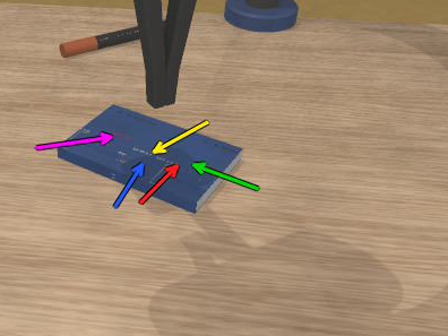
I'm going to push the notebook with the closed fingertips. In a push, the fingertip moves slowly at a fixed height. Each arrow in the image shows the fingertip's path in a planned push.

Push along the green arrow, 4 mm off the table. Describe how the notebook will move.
It slides along with almost no turn.
